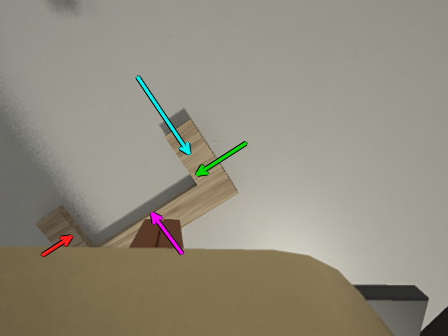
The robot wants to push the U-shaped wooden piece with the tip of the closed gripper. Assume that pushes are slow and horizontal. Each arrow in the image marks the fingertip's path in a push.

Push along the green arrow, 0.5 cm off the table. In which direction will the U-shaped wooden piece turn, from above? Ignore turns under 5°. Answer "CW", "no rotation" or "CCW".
no rotation
